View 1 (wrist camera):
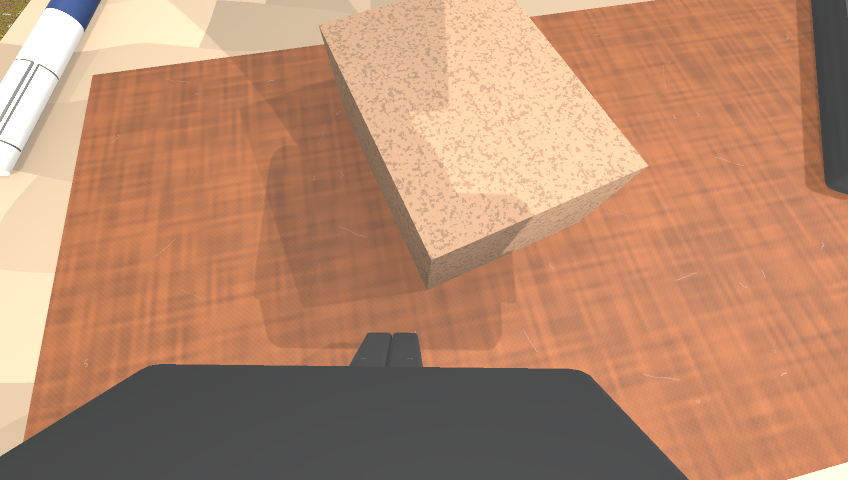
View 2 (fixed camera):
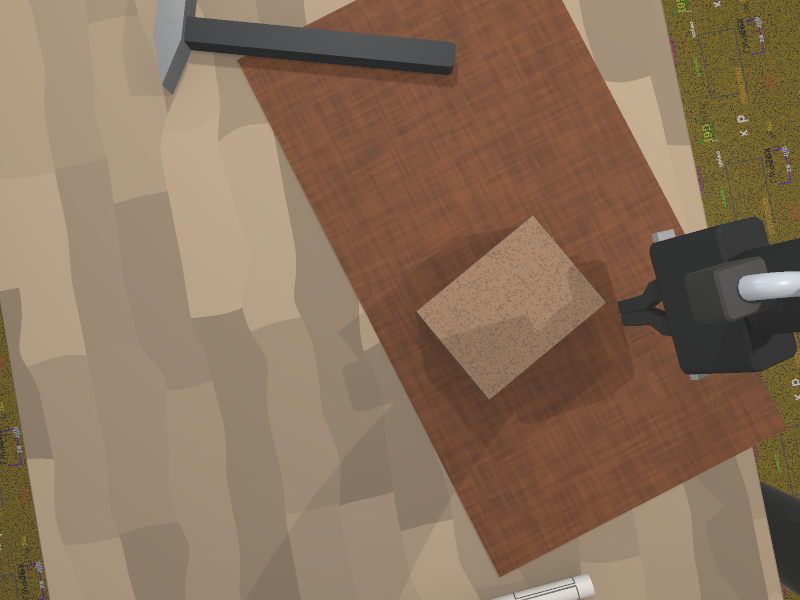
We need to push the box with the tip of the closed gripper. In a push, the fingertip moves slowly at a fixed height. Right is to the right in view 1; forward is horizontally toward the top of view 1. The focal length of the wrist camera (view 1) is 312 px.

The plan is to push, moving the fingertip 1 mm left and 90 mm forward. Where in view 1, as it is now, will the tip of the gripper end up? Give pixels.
(396, 151)

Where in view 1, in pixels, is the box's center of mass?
(460, 132)

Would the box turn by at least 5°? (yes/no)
yes
